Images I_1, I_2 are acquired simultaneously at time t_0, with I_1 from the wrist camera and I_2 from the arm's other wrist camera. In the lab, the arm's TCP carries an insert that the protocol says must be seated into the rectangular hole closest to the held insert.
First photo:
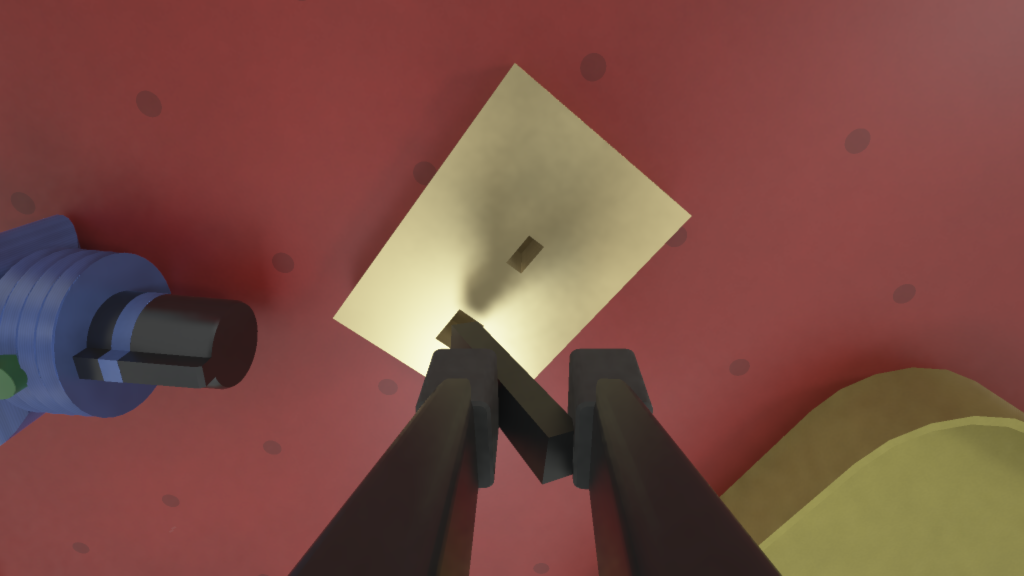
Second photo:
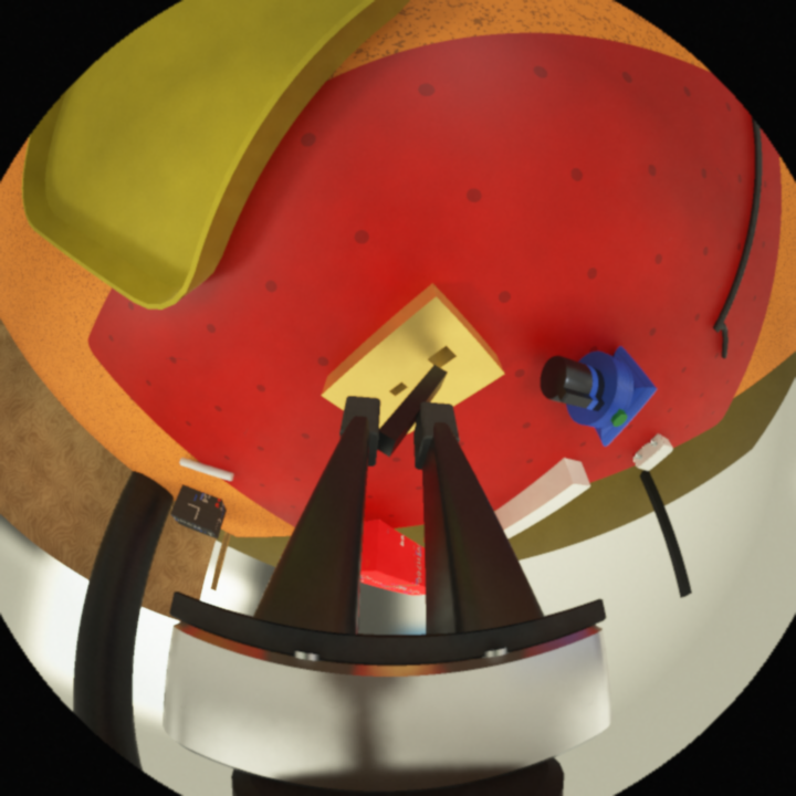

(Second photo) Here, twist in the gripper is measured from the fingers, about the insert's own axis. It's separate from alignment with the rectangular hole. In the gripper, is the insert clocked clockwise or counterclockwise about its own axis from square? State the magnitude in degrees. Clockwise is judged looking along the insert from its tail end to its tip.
7 degrees clockwise
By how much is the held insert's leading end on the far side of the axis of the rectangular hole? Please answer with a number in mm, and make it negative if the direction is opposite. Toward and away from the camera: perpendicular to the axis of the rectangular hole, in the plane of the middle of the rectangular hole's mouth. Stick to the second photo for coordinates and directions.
1.9
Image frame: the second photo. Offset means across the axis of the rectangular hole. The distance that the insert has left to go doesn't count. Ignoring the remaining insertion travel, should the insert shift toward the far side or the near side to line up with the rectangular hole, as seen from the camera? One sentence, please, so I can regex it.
It should shift toward the near side.
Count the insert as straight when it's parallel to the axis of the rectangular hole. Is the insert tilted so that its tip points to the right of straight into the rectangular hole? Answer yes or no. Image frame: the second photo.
yes
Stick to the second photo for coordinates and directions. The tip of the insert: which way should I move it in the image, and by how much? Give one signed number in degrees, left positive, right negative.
27°
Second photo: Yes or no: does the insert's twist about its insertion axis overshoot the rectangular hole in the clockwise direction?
No
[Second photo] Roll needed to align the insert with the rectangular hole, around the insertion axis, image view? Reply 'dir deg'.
cw 32
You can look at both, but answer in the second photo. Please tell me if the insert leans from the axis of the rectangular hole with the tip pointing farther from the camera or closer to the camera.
Farther
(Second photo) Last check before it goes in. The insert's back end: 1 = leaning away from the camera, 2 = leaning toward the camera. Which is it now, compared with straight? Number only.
2
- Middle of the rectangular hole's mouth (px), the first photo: (459, 332)
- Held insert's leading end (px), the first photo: (463, 341)
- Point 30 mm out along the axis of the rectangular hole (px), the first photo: (440, 414)
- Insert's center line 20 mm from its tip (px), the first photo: (505, 390)
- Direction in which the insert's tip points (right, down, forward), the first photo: [-0.47, -0.37, 0.81]
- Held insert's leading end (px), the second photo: (437, 376)
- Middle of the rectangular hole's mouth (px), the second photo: (442, 357)
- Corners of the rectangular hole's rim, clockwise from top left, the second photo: (427, 359), (446, 345), (457, 356), (438, 369)
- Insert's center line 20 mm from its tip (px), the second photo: (414, 406)
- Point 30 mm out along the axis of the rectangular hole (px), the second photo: (451, 411)
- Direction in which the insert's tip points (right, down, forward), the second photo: [0.49, -0.55, 0.67]
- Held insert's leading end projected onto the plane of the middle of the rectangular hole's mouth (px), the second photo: (435, 362)
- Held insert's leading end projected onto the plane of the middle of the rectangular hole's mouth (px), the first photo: (468, 321)
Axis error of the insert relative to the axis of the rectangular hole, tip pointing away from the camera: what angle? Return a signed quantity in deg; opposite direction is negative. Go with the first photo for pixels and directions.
7
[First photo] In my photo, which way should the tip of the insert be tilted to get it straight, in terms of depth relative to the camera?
Toward the camera
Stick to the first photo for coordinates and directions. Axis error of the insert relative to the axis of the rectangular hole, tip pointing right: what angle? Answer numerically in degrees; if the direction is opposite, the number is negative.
-28
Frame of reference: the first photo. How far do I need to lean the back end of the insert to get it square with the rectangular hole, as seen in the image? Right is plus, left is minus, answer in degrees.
-28°
